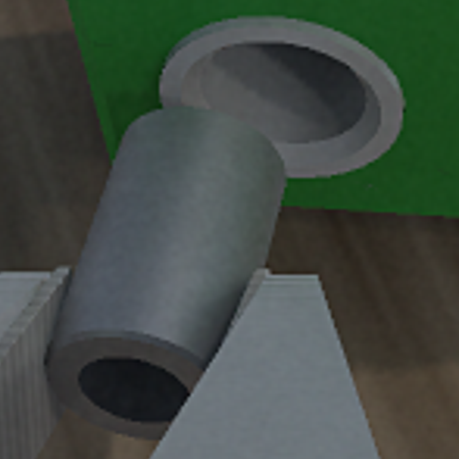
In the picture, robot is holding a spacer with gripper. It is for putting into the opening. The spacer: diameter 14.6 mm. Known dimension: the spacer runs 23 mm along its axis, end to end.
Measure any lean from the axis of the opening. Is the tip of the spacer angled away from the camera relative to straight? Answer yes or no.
yes
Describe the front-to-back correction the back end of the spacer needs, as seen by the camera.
Leaning away from the camera
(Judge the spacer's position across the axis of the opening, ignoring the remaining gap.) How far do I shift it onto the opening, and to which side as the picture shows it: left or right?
6 mm to the right
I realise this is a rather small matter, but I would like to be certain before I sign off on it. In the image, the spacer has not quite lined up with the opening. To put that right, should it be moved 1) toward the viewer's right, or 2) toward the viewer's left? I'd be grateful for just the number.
1
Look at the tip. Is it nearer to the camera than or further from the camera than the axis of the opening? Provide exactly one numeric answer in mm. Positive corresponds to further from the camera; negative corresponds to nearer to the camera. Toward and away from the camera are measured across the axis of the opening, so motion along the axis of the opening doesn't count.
2
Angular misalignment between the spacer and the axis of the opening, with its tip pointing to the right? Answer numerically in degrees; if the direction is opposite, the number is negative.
4
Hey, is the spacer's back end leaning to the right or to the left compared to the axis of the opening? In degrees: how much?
left, 4 degrees
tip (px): (203,165)
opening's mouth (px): (280,106)
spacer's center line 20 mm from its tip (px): (145,355)
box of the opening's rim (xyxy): [197, 52, 364, 156]
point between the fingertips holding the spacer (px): (166,329)
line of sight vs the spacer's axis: 51 degrees
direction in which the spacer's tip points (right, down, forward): [0.14, -0.72, 0.68]
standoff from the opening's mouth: 7 mm
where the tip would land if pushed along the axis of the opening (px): (215,105)
